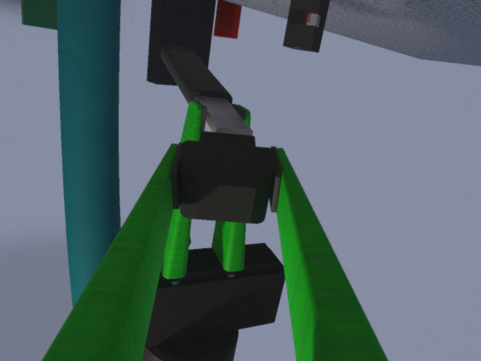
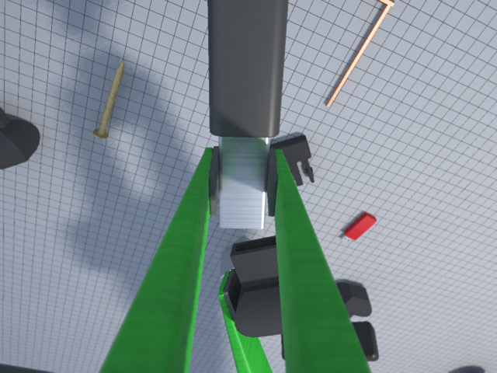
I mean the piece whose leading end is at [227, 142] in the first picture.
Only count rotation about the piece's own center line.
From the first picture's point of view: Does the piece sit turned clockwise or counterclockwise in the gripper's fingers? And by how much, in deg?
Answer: clockwise, 3°
